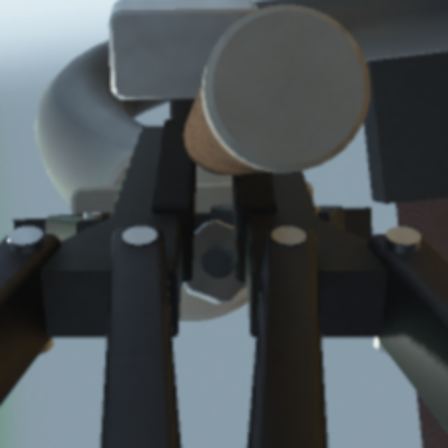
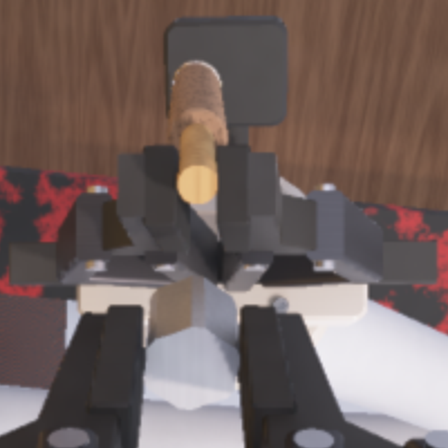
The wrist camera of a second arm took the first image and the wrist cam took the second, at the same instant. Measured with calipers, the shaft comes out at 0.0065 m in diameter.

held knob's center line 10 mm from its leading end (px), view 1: [215, 263]
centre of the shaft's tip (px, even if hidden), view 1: [210, 145]
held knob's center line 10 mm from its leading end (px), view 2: [191, 347]
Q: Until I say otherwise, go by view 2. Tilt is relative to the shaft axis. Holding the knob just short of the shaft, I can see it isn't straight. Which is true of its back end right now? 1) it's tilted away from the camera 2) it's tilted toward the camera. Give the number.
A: 1
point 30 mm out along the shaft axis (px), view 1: [203, 151]
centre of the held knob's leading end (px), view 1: [218, 261]
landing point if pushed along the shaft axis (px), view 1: [219, 261]
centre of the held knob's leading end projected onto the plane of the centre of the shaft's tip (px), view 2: [191, 312]
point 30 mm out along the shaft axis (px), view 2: [198, 243]
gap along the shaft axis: 1.3 mm
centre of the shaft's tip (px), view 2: [197, 185]
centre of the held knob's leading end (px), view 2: [191, 315]
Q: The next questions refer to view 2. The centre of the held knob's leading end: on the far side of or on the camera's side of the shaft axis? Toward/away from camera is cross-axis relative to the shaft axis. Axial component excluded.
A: far side
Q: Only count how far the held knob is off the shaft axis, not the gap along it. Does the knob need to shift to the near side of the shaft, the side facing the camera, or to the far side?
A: near
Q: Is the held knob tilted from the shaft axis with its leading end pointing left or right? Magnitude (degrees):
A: 0°
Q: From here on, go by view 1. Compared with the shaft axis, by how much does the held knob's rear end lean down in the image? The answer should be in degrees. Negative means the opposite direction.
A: 9
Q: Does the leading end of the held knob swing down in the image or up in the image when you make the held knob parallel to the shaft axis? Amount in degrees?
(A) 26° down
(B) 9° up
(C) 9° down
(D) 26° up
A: C
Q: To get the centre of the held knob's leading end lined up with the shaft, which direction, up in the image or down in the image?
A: up
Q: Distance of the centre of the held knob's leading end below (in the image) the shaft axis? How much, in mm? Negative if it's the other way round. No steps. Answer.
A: 22.4
